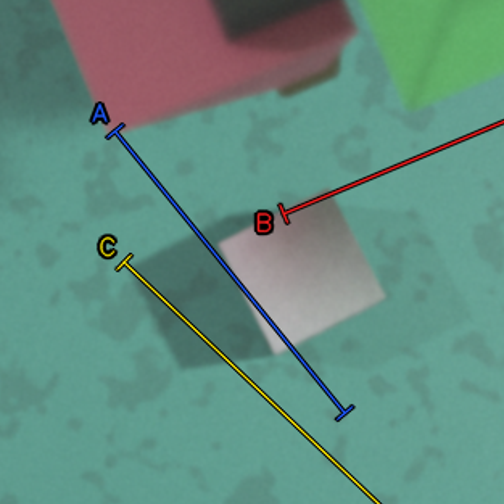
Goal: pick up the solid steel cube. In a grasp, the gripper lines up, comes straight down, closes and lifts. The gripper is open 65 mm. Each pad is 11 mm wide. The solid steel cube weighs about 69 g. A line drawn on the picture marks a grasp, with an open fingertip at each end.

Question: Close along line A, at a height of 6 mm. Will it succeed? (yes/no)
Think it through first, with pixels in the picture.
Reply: Open fingertips: (115, 131) and (344, 413)
Way in: clear.
The fingers overlap it by 15 mm from their tips.
Width at the pads: 21 mm
Once gripped, the pads press on it about 10° from head-on.
Weight: about 69 g
Center of mass: (302, 275), 9 mm horizontally from the middle of where it's gripped
The pads can hold that.
Answer: yes
